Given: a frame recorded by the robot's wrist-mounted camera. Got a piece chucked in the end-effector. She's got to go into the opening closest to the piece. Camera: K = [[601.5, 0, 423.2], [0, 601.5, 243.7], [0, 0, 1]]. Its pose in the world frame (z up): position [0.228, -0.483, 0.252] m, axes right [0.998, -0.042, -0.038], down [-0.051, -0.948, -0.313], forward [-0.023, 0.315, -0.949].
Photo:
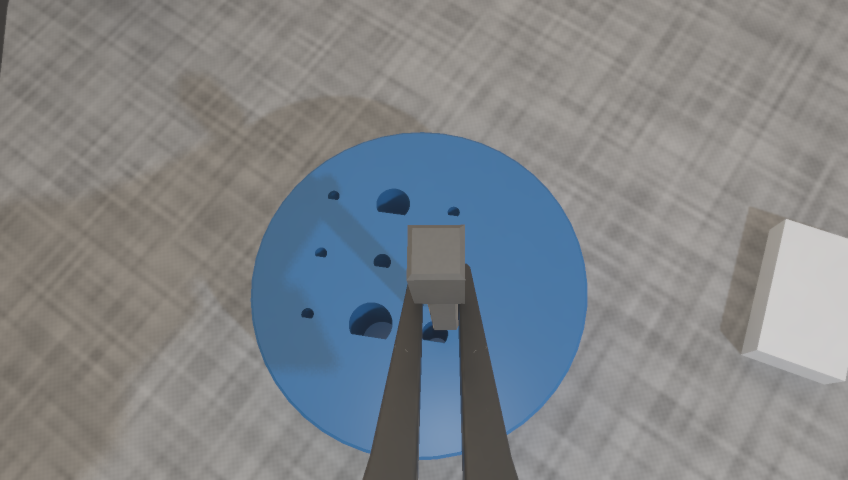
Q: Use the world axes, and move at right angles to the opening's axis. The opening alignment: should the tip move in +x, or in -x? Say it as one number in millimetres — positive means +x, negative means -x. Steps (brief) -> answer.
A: Move right ≈ -3.5 mm, along [1.00, -0.04, 0.00]
Move down in the image ≈ 1.2 mm, along [-0.04, -1.00, 0.00]
x: -3.5 × 1.0 + 1.2 × -0.04 = -3.5 mm
Answer: -3.5
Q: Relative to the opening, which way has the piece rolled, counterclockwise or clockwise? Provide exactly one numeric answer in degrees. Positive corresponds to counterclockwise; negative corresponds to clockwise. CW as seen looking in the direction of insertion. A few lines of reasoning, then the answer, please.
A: Across its tip, its midline runs from (434, 323) to (456, 323)
Matched to the opening, that would run from (434, 321) to (456, 324)
So it's rolled about 8° counterclockwise
Answer: +8
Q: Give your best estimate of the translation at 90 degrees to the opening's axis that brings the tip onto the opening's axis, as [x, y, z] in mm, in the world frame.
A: [-3.6, -1.1, 0.0]
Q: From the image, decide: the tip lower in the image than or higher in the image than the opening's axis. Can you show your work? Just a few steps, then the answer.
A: Tip at (445, 323), opening at (434, 333)
Gap along the axis ≈ 11.7 mm
Pushed straight in, it lands at (445, 329)
Its miss has a component of 3.7 px up in the image
Scale that way ≈ 3.05 px/mm
Offset = 3.7 / 3.05 = 1.2 mm
Answer: Higher
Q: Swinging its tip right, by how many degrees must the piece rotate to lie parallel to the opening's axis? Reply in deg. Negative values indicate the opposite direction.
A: -1
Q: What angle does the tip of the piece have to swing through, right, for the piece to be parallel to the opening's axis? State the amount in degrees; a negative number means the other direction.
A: -1
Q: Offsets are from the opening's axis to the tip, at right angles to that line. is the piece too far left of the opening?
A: no
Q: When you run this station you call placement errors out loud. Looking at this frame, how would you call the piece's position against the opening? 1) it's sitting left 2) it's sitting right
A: 2
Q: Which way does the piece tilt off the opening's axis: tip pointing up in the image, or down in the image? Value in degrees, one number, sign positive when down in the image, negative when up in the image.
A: 0
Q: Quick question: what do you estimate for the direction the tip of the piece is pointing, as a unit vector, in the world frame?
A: [0.02, 0.00, -1.00]
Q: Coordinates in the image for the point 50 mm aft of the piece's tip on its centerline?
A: (439, 281)
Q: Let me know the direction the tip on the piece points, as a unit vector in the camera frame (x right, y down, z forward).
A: [0.06, 0.32, 0.95]
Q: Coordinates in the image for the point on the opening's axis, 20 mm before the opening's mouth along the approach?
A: (433, 322)
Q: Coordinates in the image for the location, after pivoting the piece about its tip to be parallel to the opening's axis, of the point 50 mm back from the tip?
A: (444, 282)
